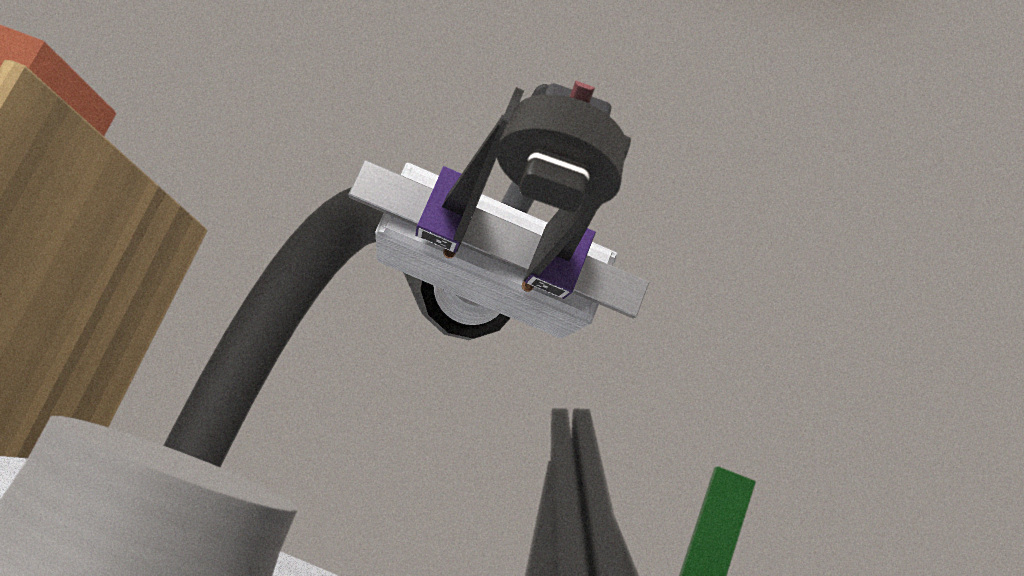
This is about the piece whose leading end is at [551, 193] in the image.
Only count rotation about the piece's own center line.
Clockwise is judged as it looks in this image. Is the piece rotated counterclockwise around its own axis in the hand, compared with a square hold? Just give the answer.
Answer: Yes
